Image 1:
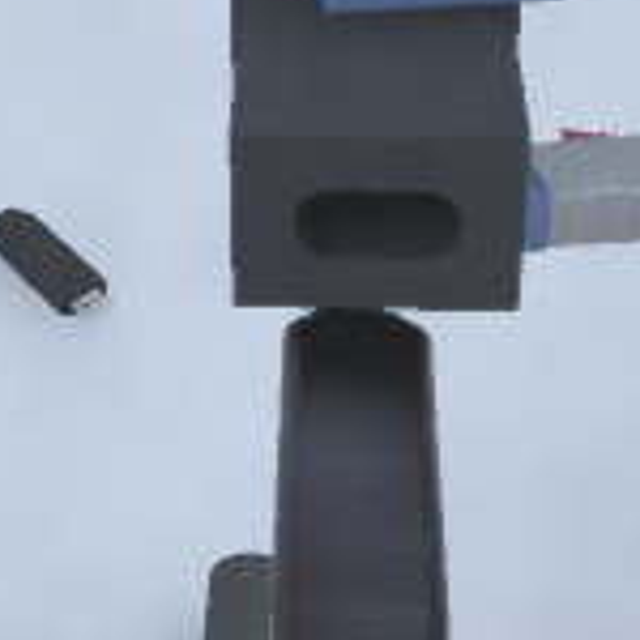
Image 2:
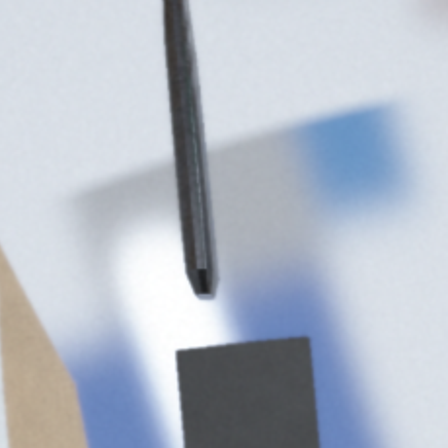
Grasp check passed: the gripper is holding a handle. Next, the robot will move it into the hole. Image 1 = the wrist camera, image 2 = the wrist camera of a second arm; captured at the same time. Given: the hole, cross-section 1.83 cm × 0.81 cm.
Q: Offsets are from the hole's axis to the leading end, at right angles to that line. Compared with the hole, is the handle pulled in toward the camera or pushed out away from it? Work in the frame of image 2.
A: Pushed out
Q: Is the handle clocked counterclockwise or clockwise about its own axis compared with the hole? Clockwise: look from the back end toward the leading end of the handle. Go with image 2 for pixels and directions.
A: Clockwise
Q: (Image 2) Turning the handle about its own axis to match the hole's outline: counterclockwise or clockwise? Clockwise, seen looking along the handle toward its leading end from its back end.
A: Counterclockwise
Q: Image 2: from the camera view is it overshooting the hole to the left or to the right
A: to the left
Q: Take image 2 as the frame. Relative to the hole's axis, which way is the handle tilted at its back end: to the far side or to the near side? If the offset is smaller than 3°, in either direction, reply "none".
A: none
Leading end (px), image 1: [357, 321]
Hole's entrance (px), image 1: [378, 225]
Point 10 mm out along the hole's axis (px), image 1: [379, 271]
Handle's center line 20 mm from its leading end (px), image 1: [358, 428]
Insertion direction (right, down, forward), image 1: [-0.05, -0.59, 0.81]
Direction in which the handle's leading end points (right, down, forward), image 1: [-0.05, -0.59, 0.81]
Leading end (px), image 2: [204, 297]
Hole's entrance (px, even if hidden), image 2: [242, 348]
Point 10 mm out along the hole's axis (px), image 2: [236, 293]
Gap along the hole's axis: 10 mm
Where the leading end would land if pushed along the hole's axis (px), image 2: [210, 352]
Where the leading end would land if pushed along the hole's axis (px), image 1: [357, 273]
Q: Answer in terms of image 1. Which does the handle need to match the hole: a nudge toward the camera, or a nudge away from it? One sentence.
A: It needs a nudge toward the camera.
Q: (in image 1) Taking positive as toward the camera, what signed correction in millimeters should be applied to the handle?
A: +6 mm
